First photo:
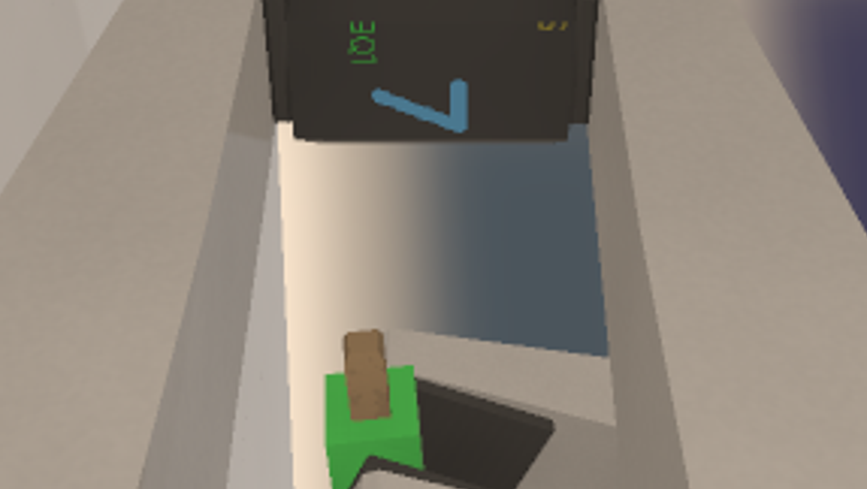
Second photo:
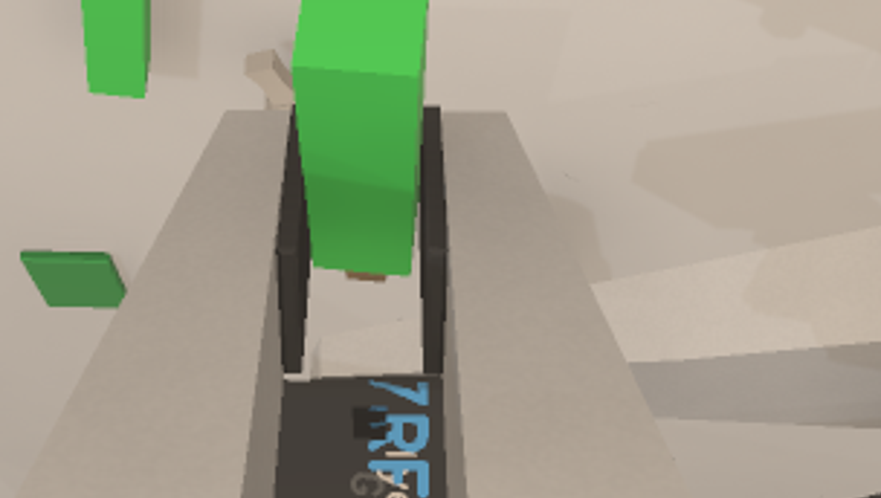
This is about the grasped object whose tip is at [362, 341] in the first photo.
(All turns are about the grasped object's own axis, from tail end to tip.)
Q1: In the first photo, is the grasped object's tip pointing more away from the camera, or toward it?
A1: toward
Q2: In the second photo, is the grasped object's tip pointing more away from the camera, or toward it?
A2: away
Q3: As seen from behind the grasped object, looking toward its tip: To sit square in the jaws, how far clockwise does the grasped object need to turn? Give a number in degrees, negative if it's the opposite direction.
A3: -6
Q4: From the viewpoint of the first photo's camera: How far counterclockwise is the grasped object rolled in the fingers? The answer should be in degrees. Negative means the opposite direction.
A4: 6
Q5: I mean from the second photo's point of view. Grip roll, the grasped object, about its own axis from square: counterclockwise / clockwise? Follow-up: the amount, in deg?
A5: clockwise, 6°
